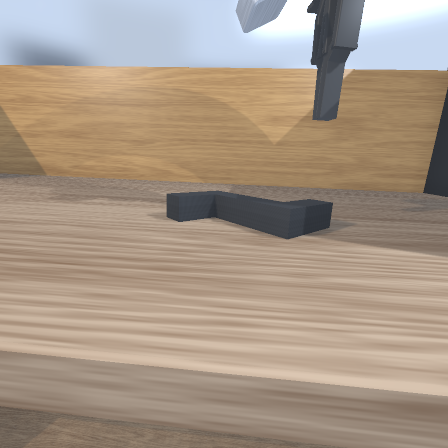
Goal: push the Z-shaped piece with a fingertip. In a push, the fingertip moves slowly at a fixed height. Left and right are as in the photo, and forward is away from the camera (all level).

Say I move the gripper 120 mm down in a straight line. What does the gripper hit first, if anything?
The Z-shaped piece
